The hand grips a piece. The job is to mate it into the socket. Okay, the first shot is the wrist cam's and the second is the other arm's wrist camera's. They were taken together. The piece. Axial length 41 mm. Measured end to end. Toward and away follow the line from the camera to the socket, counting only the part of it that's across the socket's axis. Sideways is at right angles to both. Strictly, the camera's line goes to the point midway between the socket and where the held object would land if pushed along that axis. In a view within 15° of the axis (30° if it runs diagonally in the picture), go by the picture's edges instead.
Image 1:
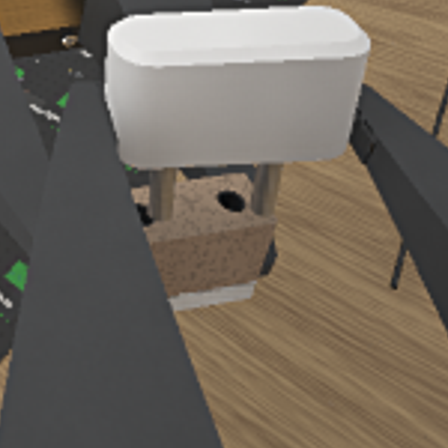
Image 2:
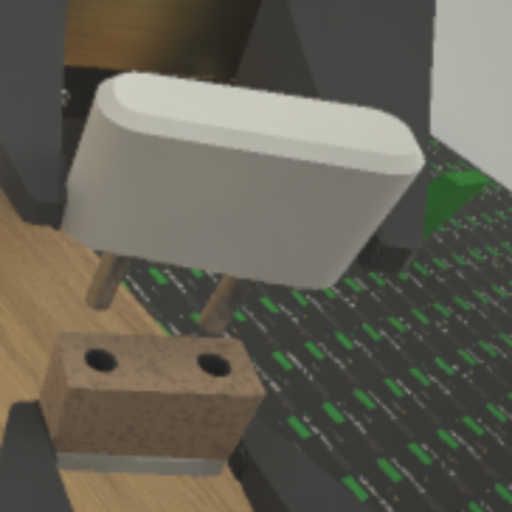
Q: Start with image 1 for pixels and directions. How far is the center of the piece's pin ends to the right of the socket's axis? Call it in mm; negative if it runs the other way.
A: +4.2
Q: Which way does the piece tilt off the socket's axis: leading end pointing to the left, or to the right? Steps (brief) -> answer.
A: Leading end at (210, 212)
30 mm back along its center line: (229, 83)
If it were straight, that would be at (244, 90)
The difference has a component of 17.0 px to the left
At about 6.45 px/mm, that's 17.0 / 6.45 = 2.6 mm
Its back end leans asin(2.6 / 30) = 5° that way, so its leading end points to the right
Answer: right
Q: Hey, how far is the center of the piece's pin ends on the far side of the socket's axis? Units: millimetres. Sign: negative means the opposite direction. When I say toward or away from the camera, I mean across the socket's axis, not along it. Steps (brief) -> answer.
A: Image 1: leading end at (210, 212), socket at (187, 207)
Image 2: leading end at (152, 314), socket at (157, 362)
Let g be the gap along the axis, d the offset away from image 1's camera, and s the offset to the right in image 1
s ≈ 4.2 mm
In image 1 it looks 0.6 mm out along the axis: 0.69 g + 0.72 d - 0.01 s = 0.6
In image 2 it looks 7.3 mm out along the axis: 0.73 g - 0.68 d + 0.11 s = 7.3
Solving: g = 5.4 mm, d = -4.3 mm
Answer: -4.3
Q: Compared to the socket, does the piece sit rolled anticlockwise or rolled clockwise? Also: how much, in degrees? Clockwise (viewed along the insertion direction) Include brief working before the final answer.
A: Across its leading end, its midline runs from (148, 215) to (273, 210)
Matched to the socket, that would run from (152, 224) to (267, 201)
So it's rolled about 10° clockwise
Answer: 10 degrees clockwise
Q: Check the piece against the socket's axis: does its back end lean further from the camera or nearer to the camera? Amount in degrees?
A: 2 degrees further
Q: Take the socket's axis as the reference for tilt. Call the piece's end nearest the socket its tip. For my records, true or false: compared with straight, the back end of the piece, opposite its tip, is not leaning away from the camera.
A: False
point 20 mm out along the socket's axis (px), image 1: (206, 133)
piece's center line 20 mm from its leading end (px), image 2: (197, 229)
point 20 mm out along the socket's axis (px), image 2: (193, 274)
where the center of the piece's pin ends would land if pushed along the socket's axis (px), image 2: (144, 336)
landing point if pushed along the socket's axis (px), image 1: (205, 232)
